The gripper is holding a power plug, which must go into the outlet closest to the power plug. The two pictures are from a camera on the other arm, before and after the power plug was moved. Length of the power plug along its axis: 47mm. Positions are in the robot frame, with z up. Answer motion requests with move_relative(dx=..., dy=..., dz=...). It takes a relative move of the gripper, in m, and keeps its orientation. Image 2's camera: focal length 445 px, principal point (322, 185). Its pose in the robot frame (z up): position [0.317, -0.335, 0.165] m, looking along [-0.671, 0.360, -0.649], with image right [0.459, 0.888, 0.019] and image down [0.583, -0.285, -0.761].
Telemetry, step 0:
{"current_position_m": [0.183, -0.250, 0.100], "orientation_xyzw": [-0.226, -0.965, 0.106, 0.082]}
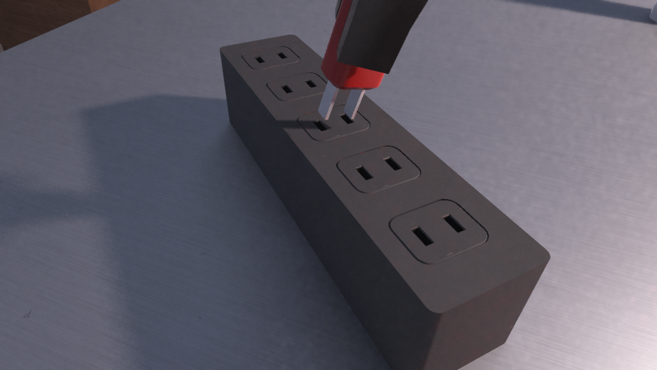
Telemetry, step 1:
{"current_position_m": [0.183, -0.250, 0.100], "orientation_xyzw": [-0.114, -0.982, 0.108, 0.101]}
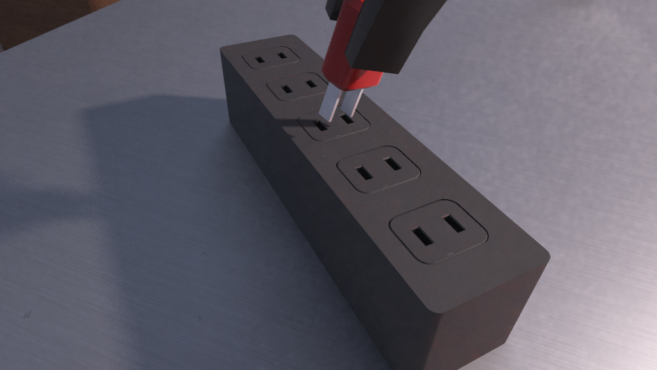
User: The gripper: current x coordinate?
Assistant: 0.183
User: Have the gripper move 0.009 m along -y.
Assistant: move_relative(dx=0.000, dy=-0.009, dz=0.000)
